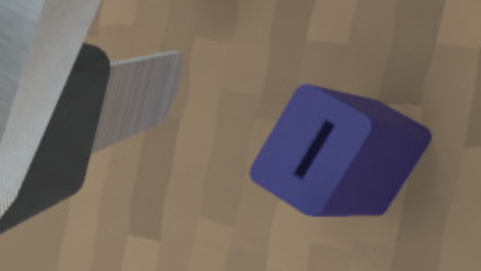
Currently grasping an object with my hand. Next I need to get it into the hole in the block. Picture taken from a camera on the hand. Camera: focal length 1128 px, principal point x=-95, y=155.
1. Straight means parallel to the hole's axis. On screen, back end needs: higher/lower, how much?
Higher, 7°
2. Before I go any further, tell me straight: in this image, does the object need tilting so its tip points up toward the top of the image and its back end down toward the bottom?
No
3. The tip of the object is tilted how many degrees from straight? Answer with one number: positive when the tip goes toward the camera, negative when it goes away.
-17°
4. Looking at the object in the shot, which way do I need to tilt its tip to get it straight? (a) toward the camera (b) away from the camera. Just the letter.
a
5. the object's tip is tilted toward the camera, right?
no
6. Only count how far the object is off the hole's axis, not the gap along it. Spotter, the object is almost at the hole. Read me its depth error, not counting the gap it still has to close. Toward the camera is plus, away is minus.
-4.9 mm
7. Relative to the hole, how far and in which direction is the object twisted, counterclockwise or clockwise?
It's twisted 14° counterclockwise.
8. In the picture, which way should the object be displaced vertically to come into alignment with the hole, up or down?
Down
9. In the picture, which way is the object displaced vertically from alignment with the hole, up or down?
Up
